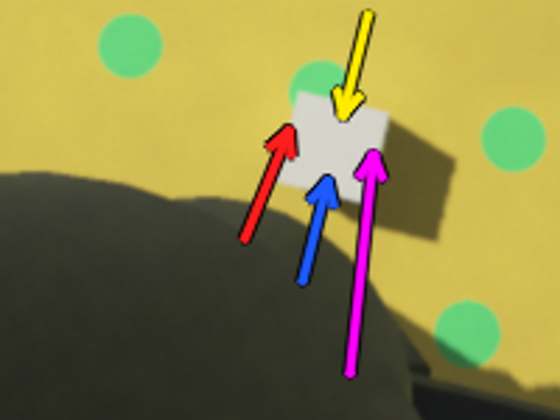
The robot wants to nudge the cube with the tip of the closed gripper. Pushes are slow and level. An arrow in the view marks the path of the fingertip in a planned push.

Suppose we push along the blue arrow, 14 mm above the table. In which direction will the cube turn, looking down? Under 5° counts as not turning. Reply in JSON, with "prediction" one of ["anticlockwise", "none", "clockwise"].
{"prediction": "none"}
